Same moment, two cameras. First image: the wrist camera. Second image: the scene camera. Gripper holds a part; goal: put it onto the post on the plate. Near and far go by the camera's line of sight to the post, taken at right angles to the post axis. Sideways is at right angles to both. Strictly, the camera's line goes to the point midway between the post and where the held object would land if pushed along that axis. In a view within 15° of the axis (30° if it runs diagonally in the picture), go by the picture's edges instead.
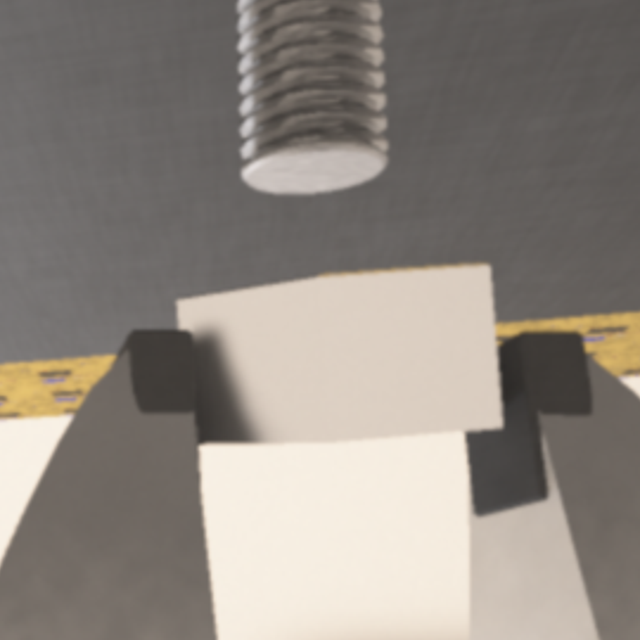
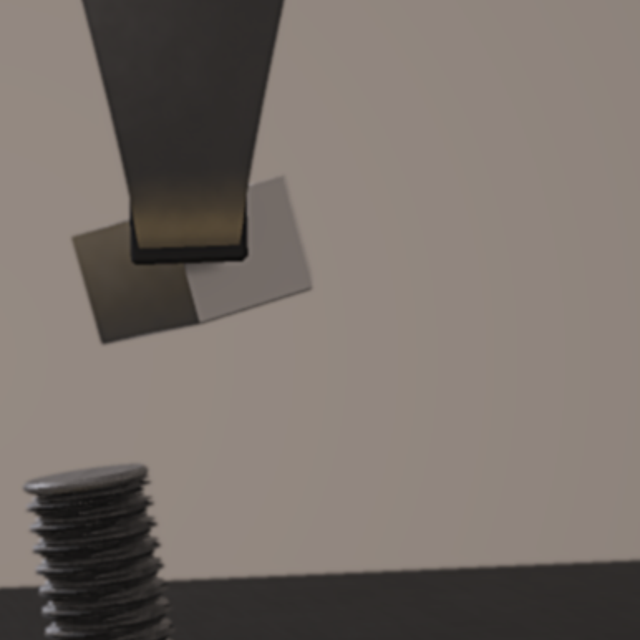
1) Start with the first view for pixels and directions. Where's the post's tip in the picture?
(313, 173)
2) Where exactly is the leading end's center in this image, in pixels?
(329, 286)
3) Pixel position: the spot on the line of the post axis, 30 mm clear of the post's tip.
(321, 384)
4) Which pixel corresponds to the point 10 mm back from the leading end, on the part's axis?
(336, 372)
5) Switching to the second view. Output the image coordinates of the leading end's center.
(209, 311)
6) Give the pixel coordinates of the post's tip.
(84, 473)
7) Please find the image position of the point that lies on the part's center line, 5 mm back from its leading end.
(201, 280)
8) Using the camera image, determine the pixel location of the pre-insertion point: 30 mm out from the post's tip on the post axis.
(53, 278)
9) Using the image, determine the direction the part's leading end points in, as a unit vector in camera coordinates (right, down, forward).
[0.28, 0.96, 0.06]
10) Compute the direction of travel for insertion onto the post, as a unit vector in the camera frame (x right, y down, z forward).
[0.15, 0.99, -0.01]
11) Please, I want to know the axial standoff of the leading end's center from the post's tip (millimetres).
21.4
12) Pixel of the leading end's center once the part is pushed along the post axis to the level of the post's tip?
(231, 448)
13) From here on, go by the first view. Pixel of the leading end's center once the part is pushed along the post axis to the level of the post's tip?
(322, 111)
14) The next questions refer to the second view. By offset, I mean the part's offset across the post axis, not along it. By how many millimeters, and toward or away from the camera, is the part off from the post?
6.1 mm away from the camera.
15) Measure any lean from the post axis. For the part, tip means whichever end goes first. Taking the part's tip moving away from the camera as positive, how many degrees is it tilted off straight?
4.7°
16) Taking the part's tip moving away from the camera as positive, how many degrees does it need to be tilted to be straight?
-4.7°
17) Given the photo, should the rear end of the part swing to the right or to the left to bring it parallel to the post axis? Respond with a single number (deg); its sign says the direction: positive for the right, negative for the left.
6.7
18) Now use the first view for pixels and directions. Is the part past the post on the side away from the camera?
No
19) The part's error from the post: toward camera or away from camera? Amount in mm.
Toward camera, 23.3 mm.
